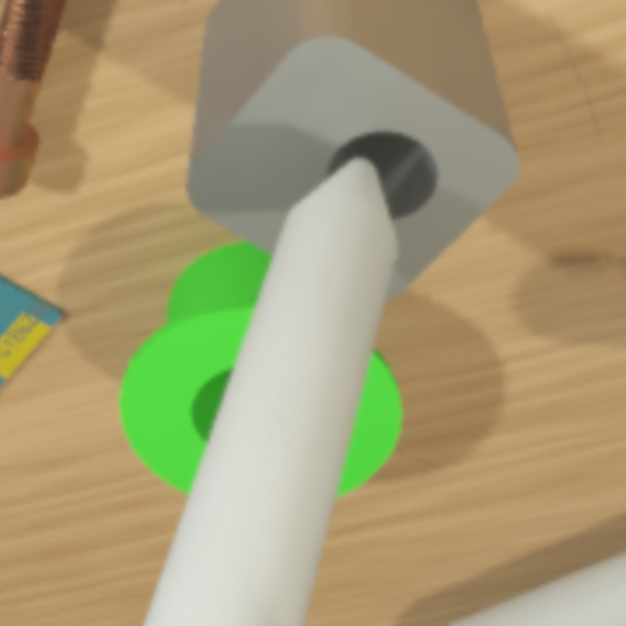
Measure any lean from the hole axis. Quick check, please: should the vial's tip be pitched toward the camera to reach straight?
No
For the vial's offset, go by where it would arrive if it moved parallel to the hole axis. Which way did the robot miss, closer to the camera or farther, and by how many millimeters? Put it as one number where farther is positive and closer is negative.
-2 mm
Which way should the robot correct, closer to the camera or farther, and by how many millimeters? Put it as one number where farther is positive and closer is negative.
+2 mm
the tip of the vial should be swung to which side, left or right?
left
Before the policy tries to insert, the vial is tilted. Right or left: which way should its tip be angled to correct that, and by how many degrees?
Left, 15 degrees
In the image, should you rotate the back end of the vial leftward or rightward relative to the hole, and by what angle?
Rightward, 15°
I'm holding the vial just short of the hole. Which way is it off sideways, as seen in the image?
Left.
